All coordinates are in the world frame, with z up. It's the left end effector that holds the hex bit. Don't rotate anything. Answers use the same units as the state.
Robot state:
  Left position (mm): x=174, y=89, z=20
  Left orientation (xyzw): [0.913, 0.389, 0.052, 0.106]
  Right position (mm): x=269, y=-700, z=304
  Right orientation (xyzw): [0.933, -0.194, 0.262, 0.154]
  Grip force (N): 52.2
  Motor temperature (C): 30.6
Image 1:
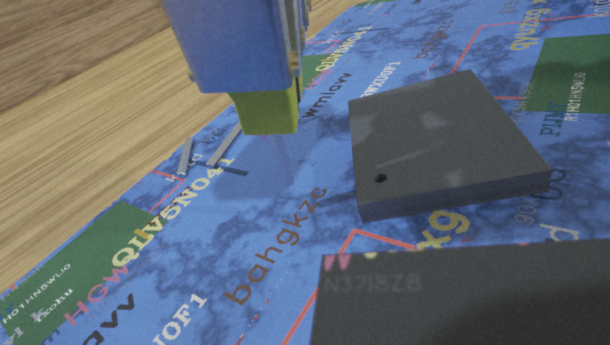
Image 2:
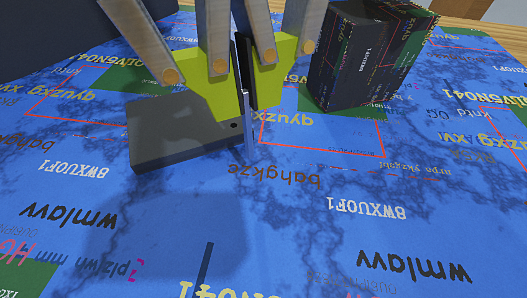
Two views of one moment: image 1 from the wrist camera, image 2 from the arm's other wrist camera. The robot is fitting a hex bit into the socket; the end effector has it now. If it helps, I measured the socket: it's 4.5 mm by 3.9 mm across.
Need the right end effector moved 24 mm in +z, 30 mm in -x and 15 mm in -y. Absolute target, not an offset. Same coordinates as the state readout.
x=239, y=-715, z=328
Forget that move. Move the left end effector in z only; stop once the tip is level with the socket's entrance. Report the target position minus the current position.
x=0, y=0, z=-5
